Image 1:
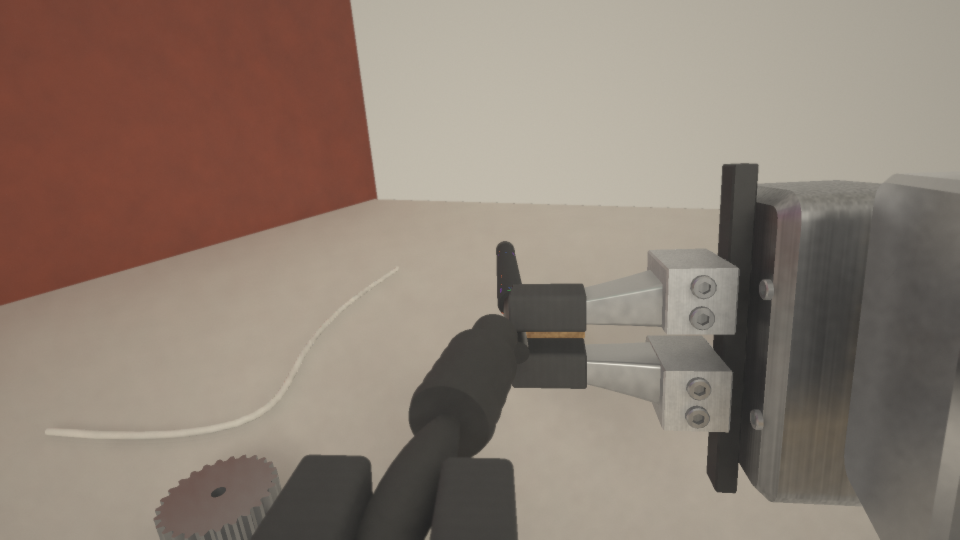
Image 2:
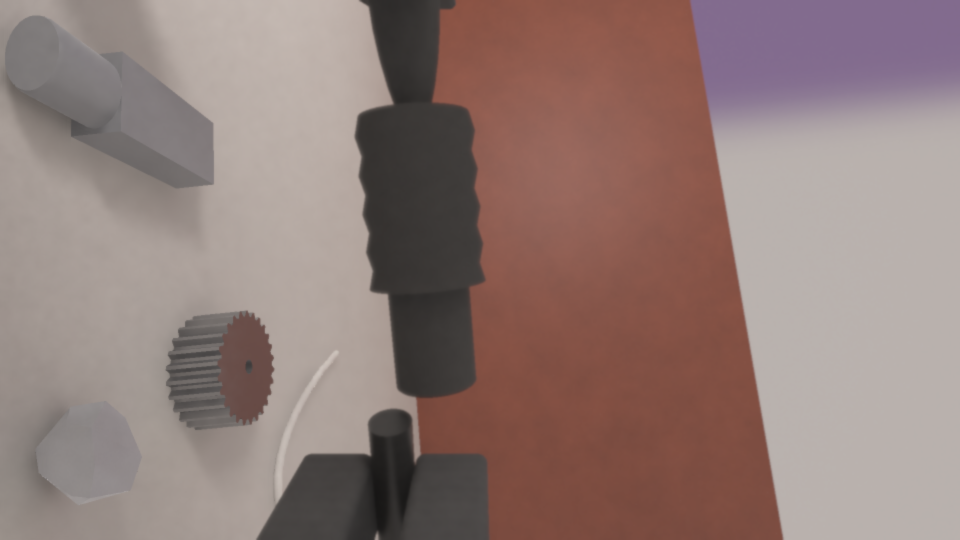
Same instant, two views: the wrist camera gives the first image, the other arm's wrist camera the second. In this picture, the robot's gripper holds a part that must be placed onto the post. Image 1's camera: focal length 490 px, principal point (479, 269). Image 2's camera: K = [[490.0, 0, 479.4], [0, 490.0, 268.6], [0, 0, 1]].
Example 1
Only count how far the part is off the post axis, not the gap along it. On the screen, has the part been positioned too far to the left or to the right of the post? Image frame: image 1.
It has been positioned too far to the left.

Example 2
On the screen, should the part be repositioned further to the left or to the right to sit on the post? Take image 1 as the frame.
It should be repositioned further to the right.

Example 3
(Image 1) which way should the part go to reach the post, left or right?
right

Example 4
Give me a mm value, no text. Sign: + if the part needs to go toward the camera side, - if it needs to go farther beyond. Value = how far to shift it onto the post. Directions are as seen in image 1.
-6

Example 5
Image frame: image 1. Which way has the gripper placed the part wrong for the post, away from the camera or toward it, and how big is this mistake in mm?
Toward the camera, 6 mm.

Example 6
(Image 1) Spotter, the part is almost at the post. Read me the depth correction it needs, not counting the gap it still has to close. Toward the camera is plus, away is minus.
-6 mm

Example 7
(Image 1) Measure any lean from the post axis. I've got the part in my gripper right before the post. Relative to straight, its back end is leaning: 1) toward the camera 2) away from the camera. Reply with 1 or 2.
2

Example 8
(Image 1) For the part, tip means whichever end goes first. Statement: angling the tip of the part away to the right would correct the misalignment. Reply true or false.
false

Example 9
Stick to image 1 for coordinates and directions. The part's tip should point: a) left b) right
a

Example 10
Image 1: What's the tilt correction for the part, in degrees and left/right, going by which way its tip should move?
13° left
